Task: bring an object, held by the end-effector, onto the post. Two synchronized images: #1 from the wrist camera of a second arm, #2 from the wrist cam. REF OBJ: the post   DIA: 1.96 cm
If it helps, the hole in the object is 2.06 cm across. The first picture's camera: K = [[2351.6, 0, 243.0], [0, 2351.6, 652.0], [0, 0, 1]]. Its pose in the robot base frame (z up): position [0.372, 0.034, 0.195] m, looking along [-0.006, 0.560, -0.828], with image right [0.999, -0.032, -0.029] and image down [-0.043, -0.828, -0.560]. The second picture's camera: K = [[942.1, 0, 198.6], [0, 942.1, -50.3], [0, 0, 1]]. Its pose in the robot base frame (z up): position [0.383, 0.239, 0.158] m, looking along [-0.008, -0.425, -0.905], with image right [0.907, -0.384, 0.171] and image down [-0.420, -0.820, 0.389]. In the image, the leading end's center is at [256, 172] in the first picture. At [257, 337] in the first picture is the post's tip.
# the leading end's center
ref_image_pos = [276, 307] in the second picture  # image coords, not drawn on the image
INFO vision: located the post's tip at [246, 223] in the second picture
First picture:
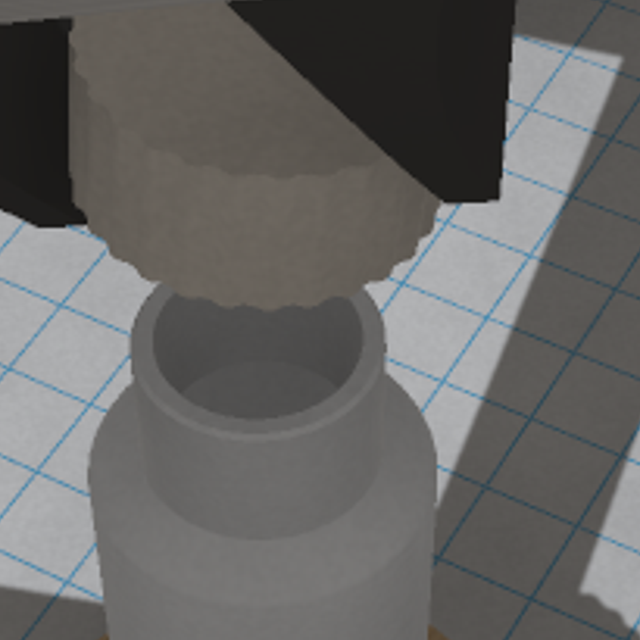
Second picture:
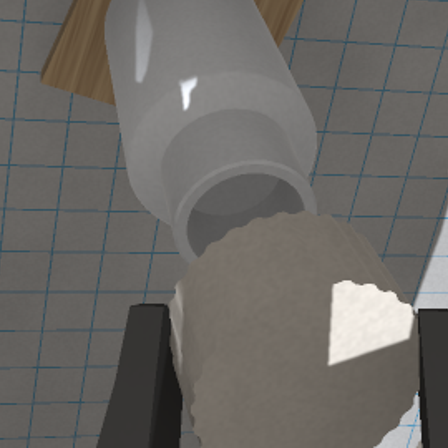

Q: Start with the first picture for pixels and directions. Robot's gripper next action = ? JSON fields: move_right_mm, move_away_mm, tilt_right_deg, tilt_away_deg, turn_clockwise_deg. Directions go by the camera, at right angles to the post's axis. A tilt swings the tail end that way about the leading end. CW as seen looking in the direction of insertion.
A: {"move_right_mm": -0.3, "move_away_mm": -1.0, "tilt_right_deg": -5, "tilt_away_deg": -1, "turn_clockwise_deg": 0}
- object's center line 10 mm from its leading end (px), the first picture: [266, 61]
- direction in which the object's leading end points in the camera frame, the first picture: [-0.06, 0.57, 0.82]
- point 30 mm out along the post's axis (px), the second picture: [309, 412]
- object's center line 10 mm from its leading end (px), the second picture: [306, 371]
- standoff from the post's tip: 16.3 mm
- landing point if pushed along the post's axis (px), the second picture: [246, 217]
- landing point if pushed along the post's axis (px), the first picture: [261, 328]
